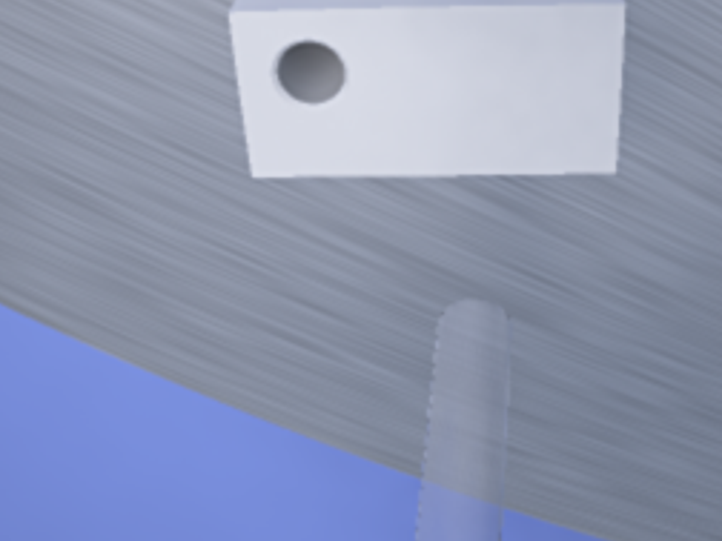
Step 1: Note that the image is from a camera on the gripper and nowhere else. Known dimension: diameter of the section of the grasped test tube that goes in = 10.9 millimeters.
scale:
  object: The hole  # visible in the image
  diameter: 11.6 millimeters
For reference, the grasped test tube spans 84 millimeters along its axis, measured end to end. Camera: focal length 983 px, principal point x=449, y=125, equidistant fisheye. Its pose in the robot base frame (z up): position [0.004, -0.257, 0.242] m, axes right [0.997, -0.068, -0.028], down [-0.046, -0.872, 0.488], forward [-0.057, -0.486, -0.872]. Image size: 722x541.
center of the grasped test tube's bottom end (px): x=474, y=320
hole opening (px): x=310, y=75
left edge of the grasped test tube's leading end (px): x=442, y=315
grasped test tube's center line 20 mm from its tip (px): x=466, y=433
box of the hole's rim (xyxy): [275, 43, 344, 106]
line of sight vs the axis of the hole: 28 degrees
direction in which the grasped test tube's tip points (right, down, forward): [0.07, -0.65, 0.76]
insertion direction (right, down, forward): [0.03, -0.49, 0.87]
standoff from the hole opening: 31 mm
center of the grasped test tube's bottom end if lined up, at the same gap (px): x=276, y=176
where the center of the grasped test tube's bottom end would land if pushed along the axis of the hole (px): x=476, y=203
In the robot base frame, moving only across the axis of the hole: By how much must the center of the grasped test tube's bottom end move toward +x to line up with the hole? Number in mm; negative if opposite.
-26
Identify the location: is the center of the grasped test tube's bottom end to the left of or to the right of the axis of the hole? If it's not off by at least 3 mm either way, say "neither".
right
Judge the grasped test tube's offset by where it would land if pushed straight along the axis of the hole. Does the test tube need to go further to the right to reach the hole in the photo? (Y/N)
N
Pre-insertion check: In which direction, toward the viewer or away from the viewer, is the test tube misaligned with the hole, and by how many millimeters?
Away from the viewer, 20 mm
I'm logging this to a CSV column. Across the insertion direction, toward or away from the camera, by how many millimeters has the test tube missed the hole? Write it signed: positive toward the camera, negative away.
-20
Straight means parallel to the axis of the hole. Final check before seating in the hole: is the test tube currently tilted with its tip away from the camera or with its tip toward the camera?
It is tilted with its tip 11° toward the camera.
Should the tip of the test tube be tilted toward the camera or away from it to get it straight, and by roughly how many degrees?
Away from the camera, 11°
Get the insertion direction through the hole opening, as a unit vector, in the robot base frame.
[0.00, 0.00, -1.00]
